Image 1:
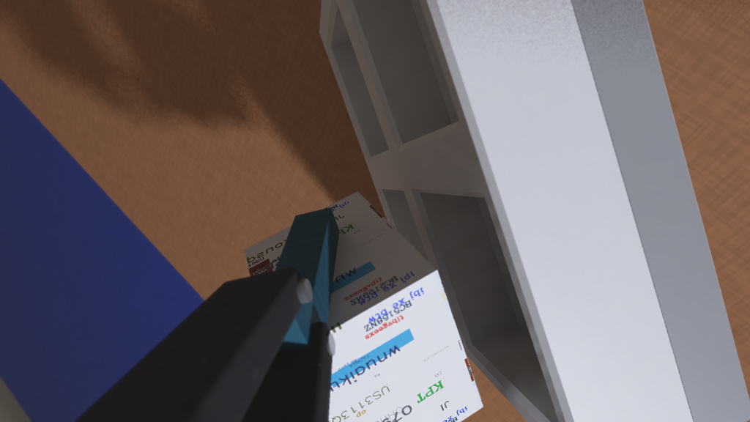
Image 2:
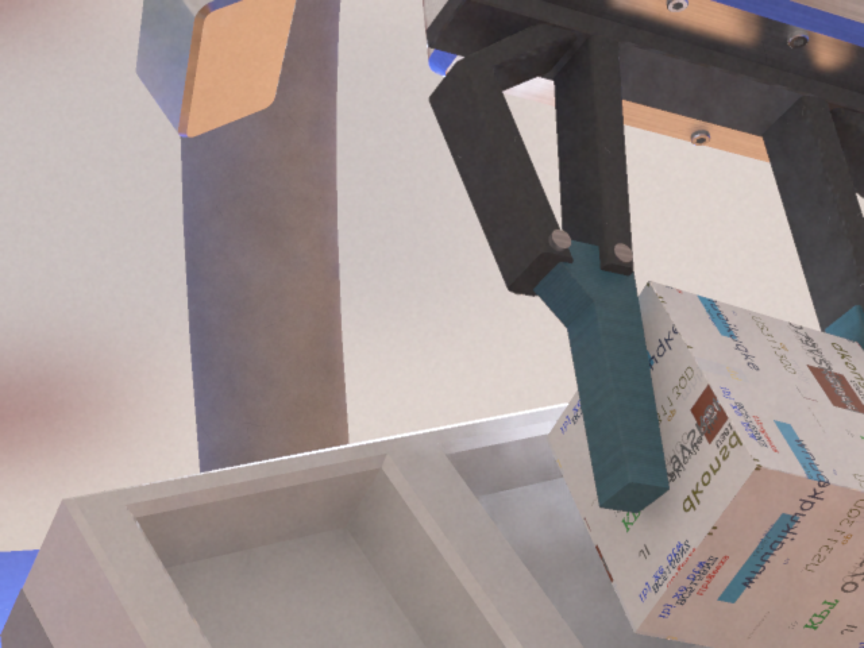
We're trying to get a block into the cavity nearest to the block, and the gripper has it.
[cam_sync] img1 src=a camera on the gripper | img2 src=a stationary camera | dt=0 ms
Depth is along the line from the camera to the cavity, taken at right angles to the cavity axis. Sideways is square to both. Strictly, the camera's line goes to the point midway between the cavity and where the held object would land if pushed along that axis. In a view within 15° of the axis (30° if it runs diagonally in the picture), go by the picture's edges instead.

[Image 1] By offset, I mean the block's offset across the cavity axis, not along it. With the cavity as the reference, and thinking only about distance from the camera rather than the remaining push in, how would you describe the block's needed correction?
Closer to the camera
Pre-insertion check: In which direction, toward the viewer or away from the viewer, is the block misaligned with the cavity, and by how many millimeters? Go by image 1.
Away from the viewer, 17 mm
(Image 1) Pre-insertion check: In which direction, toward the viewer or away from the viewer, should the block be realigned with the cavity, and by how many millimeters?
Toward the viewer, 17 mm
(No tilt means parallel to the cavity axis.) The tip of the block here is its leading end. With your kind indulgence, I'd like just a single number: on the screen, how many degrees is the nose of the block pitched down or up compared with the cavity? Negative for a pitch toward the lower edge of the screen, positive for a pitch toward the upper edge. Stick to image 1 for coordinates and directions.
+7°
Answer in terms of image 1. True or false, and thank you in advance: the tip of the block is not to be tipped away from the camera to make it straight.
True
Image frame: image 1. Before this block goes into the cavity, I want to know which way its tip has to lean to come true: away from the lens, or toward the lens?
Toward the lens
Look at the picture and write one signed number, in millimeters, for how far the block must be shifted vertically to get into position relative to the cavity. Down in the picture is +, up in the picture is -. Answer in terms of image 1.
+7 mm
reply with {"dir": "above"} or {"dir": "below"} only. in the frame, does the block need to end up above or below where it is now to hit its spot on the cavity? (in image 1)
{"dir": "below"}
